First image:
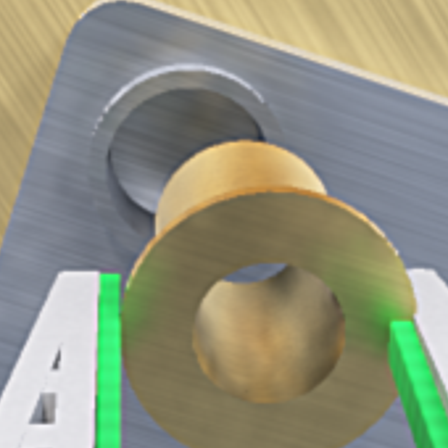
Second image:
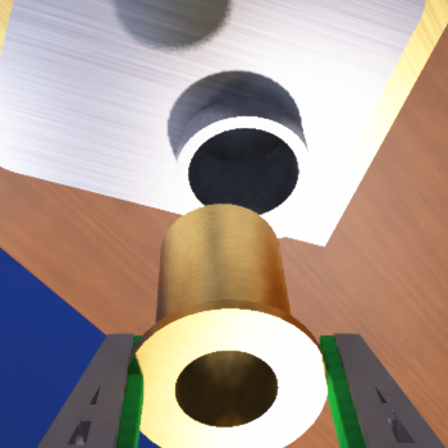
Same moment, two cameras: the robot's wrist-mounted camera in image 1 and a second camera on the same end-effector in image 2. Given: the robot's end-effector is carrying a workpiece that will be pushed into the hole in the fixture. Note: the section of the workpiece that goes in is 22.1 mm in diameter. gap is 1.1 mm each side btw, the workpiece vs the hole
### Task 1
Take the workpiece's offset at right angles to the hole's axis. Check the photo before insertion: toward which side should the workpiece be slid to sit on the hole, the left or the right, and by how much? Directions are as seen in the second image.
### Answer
The right, 5.6 mm
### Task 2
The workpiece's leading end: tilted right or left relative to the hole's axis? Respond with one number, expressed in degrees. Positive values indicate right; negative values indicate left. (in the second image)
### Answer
-0.5
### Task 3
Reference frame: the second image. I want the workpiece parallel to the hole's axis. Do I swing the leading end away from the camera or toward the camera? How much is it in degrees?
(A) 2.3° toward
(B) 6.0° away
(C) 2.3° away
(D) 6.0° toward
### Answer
D
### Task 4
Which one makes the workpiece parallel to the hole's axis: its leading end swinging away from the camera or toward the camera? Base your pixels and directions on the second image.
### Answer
toward
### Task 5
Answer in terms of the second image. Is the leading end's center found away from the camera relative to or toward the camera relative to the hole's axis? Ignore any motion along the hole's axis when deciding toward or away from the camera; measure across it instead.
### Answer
toward
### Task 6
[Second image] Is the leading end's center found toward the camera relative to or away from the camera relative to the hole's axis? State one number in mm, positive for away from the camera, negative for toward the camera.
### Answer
-2.5
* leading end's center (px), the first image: (243, 226)
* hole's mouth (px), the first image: (188, 170)
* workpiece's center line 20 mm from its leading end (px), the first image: (257, 286)
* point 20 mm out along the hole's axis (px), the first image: (194, 198)
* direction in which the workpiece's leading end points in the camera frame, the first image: [-0.01, -0.30, 0.96]
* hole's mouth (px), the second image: (243, 174)
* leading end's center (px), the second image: (220, 254)
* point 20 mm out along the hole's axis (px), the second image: (249, 235)
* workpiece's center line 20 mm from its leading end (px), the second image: (224, 330)
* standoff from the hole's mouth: 27.5 mm
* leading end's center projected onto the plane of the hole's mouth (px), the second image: (217, 166)
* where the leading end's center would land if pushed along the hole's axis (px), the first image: (228, 184)
